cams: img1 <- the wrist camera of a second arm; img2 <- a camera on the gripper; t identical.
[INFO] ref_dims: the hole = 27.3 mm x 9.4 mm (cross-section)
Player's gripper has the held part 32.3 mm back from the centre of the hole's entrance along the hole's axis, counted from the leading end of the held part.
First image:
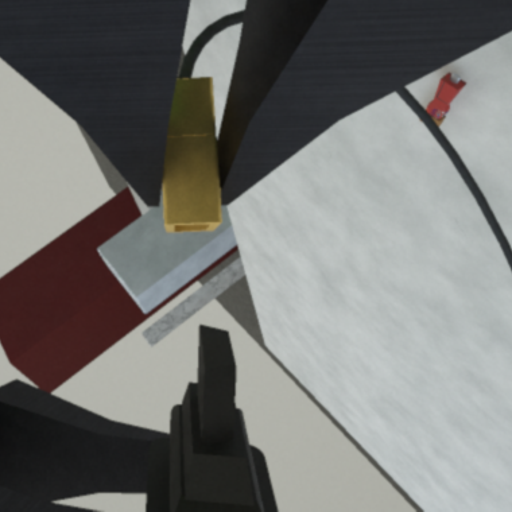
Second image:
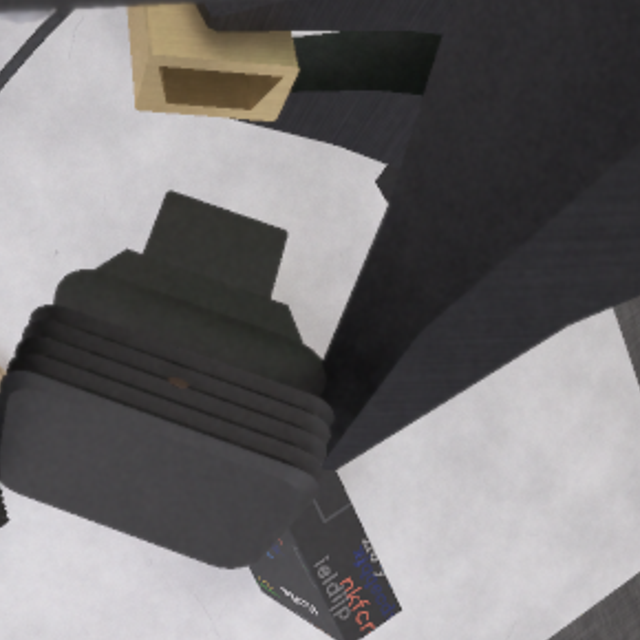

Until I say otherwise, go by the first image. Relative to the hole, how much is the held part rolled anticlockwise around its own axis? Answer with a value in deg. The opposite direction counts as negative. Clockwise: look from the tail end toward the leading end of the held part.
0
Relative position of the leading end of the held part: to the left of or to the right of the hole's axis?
right
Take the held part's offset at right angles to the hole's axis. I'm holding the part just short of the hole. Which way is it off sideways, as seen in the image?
Right.
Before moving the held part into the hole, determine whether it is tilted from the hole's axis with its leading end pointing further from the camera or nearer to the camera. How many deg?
20° nearer
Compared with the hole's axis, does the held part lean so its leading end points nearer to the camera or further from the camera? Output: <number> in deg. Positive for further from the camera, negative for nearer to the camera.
-20
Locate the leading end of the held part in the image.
(217, 345)
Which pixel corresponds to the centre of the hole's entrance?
(191, 227)
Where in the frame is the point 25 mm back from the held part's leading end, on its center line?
(213, 426)
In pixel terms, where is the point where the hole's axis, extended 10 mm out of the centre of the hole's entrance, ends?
(193, 263)
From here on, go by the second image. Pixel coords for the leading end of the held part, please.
(222, 224)
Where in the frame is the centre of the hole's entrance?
(215, 89)
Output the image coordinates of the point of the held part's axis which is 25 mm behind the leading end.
(192, 312)
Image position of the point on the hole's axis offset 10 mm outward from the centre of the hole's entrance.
(219, 123)
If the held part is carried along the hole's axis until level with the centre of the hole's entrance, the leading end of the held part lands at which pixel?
(206, 108)
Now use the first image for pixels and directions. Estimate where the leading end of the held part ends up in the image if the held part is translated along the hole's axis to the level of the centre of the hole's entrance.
(209, 227)
